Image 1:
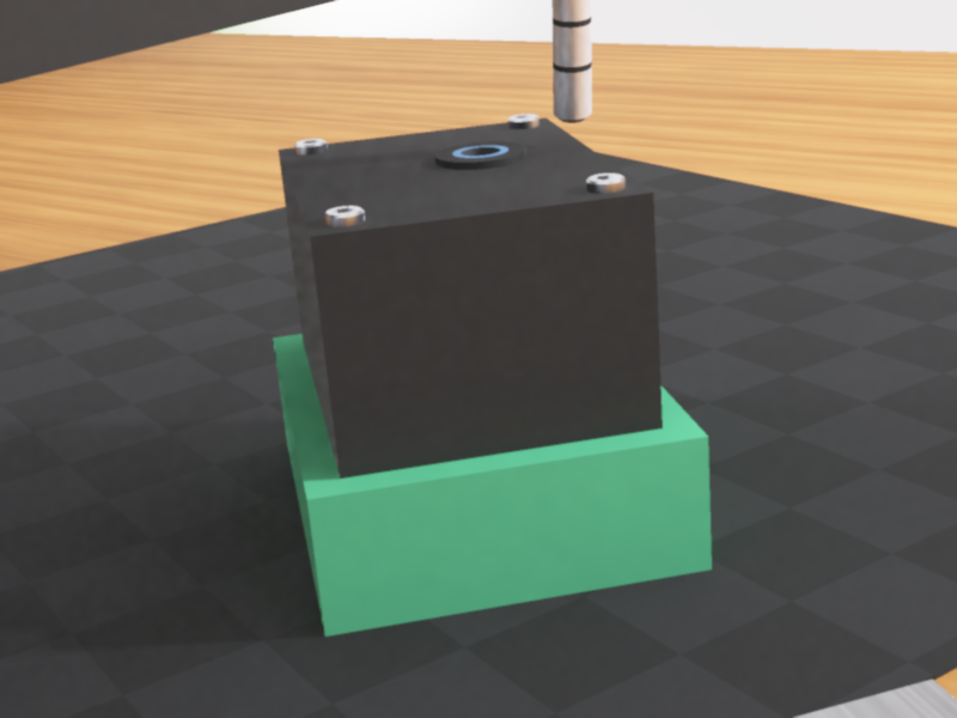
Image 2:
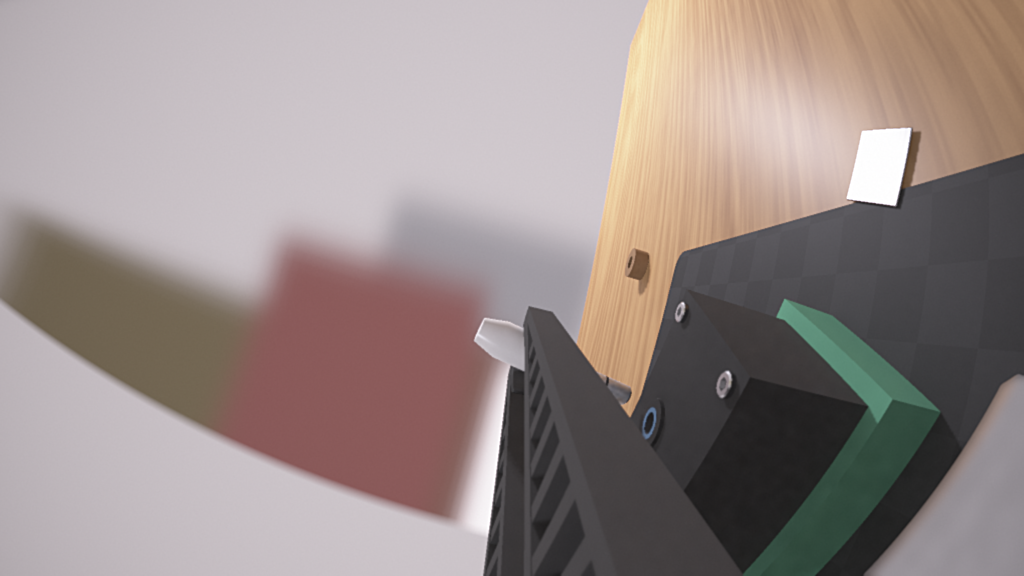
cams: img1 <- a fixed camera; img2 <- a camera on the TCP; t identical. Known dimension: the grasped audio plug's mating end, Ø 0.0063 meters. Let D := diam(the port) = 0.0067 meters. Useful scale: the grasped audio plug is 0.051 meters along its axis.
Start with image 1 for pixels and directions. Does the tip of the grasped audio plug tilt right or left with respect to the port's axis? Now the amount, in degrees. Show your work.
Tip at [572, 118]
10 mm back along its center line: [571, 60]
If it were straight, that would be at [568, 58]
The difference has a component of 2.6 px right
At about 6.1 px/mm, that's 2.6 / 6.1 = 0.4 mm
Its rear end leans asin(0.4 / 10) = 2° that way, so its tip points left
Answer: 2° left
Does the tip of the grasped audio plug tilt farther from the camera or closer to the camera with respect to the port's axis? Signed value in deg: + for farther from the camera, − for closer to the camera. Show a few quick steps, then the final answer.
If it were straight, the grasped audio plug would be seen about 79° from end-on
It's seen about 69° from end-on
Its rear end leans 79 - 69 = 10° closer to the camera, so its tip points farther from the camera
Answer: +10
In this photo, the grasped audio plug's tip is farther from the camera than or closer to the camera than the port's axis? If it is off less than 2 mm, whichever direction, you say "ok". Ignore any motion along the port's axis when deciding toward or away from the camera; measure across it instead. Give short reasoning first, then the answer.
Image 1: tip at [572, 118], port at [480, 151]
Image 2: tip at [628, 396], port at [649, 423]
Let g be the gap along the axis, d the offset away from image 1's camera, and s the offset to the right in image 1
s ≈ 15.5 mm
In image 1 it looks 4.3 mm out along the axis: 0.98 g + 0.21 d - 0.01 s = 4.3
In image 2 it looks -6.7 mm across the axis (down is positive): 0.7 d - 0.71 s = -6.7
Solving: g = 3.2 mm, d = 6.1 mm
Answer: Farther
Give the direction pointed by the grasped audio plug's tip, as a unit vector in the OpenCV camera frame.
[0.04, 0.86, 0.51]
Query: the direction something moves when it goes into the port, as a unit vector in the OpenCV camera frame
[0.08, 0.94, 0.34]
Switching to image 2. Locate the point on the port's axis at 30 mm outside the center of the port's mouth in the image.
[548, 399]
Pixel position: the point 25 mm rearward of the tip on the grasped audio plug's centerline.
[558, 365]
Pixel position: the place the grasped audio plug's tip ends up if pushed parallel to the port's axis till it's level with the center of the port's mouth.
[637, 398]
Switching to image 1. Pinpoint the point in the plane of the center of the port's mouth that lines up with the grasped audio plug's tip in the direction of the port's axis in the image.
[573, 137]
